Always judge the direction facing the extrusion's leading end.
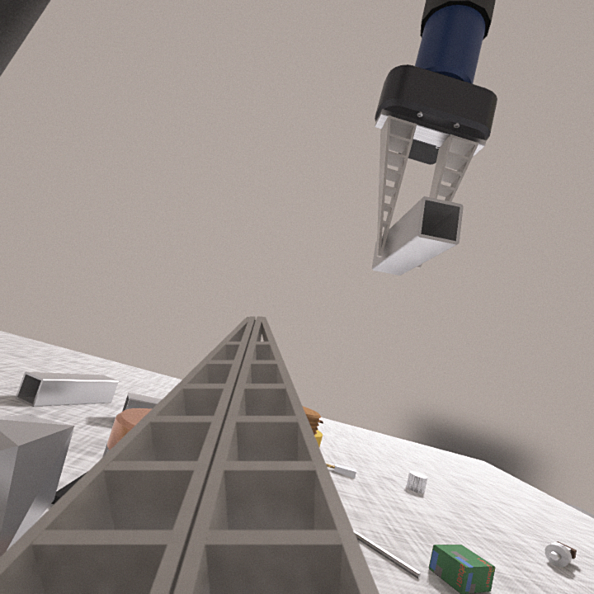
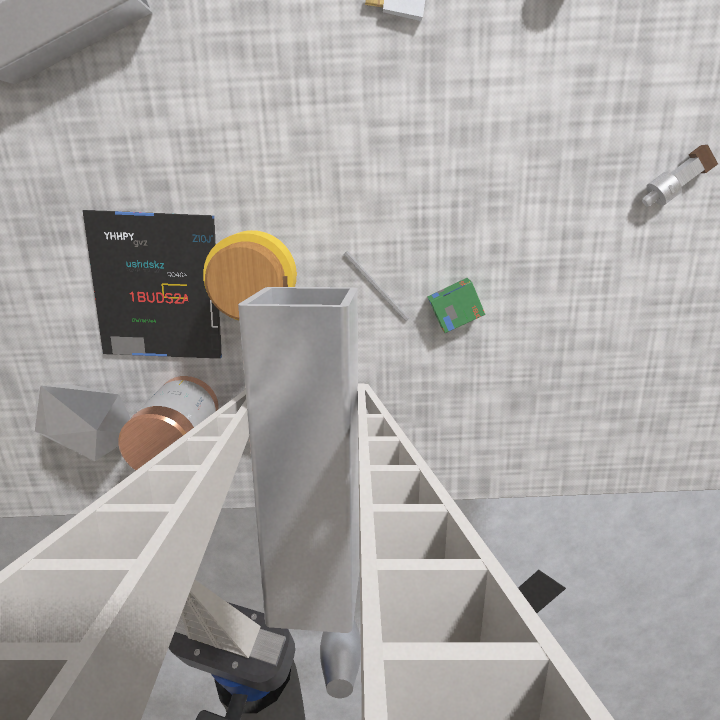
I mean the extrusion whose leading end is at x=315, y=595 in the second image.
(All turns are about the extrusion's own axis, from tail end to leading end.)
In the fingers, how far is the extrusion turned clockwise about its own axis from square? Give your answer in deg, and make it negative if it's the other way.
-5
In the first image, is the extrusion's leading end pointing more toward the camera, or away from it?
toward
